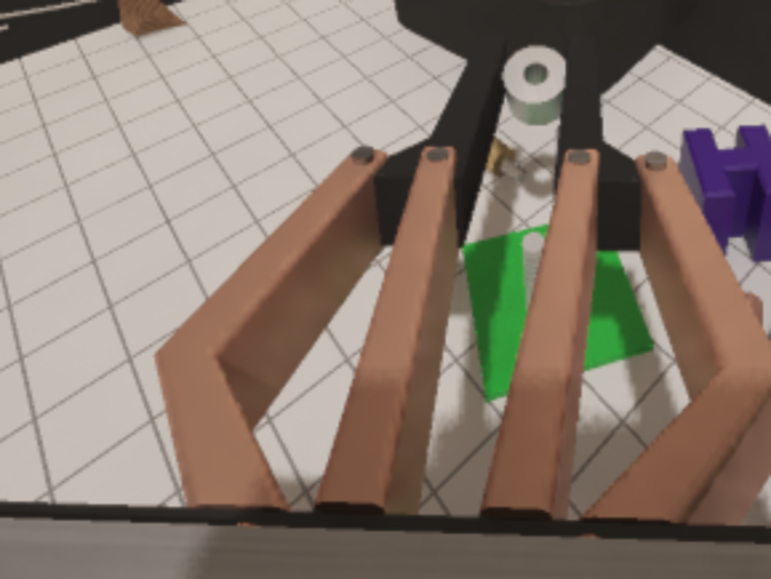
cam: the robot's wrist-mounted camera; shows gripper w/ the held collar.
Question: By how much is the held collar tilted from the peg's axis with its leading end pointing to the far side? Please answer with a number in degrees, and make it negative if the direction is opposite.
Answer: +20
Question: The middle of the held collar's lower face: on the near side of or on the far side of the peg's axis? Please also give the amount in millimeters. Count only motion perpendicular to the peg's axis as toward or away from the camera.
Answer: 20 mm to the far side
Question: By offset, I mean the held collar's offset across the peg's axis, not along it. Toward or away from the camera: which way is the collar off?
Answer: Away from the camera
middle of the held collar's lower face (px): (538, 98)
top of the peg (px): (533, 242)
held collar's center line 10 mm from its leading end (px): (536, 80)
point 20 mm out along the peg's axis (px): (531, 194)
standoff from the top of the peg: 37 mm
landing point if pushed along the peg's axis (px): (541, 186)
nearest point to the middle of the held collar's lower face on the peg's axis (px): (528, 149)
